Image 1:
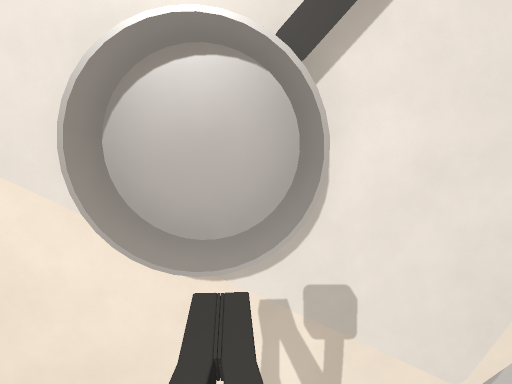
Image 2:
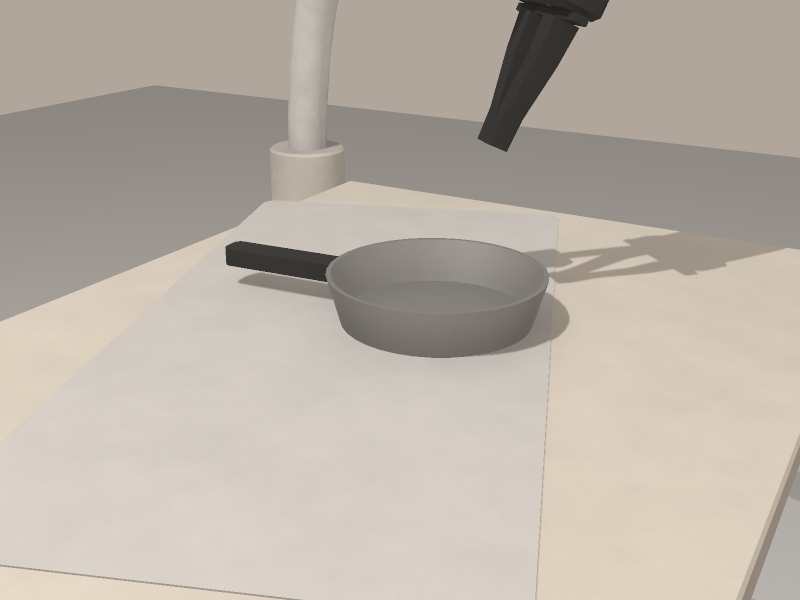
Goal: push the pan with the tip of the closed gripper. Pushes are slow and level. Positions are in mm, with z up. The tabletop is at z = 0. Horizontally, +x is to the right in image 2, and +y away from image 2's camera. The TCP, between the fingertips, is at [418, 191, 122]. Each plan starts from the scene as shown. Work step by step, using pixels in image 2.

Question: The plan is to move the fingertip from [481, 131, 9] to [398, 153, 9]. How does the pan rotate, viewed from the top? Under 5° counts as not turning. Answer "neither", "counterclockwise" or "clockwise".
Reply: Center of mass: [427, 301]
Path: [581, 320] to [463, 308]
The line of the push goes through the center of mass.
That leaves almost no lever to turn it.
Answer: neither

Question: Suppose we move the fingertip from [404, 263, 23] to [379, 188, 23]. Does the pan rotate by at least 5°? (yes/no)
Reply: Center of mass: [427, 301]
Path: [463, 244] to [437, 274]
Looking along the push, its line passes 2 mm right of the center of mass.
That leaves almost no lever to turn it.
Answer: no
